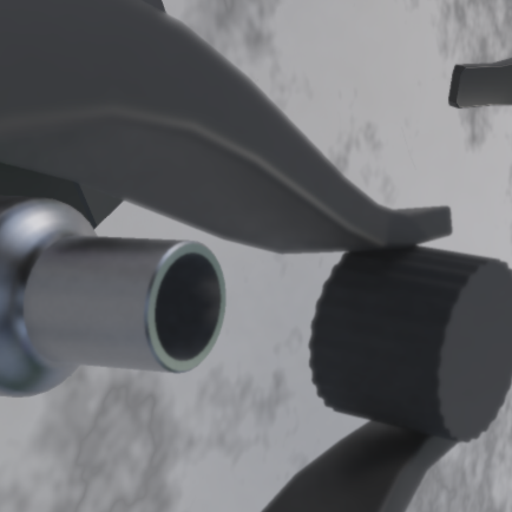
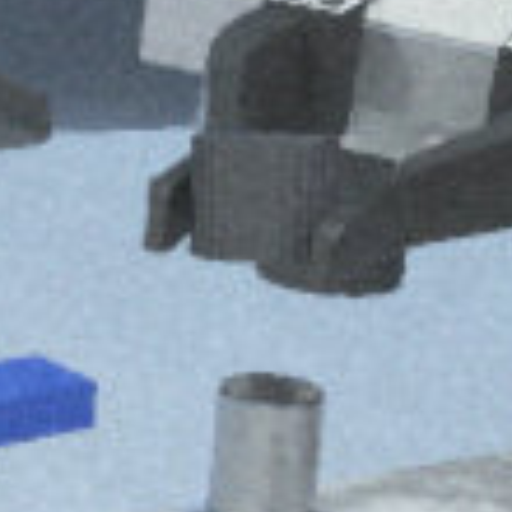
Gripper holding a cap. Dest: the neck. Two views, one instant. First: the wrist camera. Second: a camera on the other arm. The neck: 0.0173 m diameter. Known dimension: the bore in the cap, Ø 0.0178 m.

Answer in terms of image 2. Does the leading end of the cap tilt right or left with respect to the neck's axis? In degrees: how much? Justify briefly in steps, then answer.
Leading end at [262, 254]
10 mm back along its center line: [264, 189]
If it were straight, that would be at [268, 190]
The difference has a component of 4.3 px left
At about 6.59 px/mm, that's 4.3 / 6.59 = 0.7 mm
Its tail end leans asin(0.7 / 10) = 4° that way, so its leading end points right
Answer: right, 4 degrees
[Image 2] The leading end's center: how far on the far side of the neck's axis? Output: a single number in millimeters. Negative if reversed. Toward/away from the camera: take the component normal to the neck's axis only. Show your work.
Image 2: leading end at [262, 254], neck at [271, 389]
Image 1: leading end at [360, 324], neck at [189, 306]
Let g be the gap along the axis, d the offset away from image 2's camera, and s the offset to the right in image 2
s ≈ -3.1 mm
In image 2 it looks 20.4 mm out along the axis: 0.95 g + 0.31 d = 20.4
In image 1 it looks 21.4 mm out along the axis: 0.81 g - 0.51 d - 0.27 s = 21.4
Solving: g = 22.8 mm, d = -4.1 mm
Answer: -4.1
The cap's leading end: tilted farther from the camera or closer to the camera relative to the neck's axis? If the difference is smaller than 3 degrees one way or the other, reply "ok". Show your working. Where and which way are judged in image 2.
If it were straight, the cap would be seen about 76° from end-on
It's seen about 83° from end-on
Its tail end leans 83 - 76 = 7° farther from the camera, so its leading end points closer to the camera
Answer: closer
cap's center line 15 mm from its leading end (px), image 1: [463, 345]
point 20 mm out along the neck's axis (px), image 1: [324, 315]
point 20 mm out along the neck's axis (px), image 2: [281, 267]
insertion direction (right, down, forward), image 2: [-0.07, 0.95, 0.31]
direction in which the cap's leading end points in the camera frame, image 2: [-0.01, 0.98, 0.19]
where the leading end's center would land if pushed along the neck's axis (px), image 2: [251, 395]
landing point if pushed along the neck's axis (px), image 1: [210, 314]
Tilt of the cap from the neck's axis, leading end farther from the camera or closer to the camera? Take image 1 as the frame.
farther
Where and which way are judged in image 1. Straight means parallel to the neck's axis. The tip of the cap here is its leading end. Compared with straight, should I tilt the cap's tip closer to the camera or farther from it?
Closer to the camera.
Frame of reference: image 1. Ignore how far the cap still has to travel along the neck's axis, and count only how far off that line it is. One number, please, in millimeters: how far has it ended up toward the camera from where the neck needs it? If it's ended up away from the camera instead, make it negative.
-4.9 mm
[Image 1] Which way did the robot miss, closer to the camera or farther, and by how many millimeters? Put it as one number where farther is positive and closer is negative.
+4.9 mm
